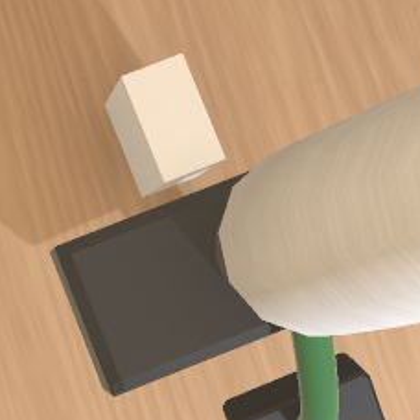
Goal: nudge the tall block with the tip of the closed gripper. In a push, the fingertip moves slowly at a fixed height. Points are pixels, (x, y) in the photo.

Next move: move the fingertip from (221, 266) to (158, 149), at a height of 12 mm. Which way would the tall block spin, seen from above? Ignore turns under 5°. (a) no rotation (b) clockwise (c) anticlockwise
a
